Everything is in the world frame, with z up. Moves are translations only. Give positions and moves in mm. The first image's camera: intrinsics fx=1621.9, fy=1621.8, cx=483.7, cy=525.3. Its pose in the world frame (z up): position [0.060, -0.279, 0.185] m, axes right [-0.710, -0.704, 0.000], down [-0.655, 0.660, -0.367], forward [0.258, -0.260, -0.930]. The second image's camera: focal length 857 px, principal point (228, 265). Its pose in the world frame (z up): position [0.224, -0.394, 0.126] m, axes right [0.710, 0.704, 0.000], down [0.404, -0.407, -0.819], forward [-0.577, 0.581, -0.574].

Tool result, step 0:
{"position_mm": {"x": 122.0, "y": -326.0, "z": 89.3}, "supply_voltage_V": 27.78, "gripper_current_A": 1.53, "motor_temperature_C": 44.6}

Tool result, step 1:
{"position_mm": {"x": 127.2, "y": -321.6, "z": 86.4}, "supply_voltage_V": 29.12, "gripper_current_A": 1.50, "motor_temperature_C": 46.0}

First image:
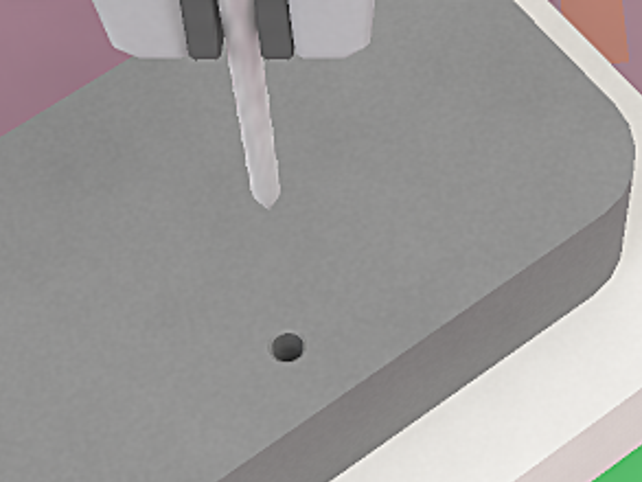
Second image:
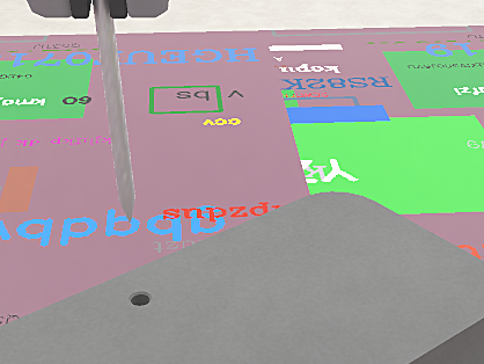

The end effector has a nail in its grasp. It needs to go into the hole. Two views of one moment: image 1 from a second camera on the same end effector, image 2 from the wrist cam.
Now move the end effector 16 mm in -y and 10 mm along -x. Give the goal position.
{"x": 117.2, "y": -337.6, "z": 86.4}

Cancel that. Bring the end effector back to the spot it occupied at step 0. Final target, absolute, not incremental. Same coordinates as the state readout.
{"x": 122.0, "y": -326.0, "z": 89.3}
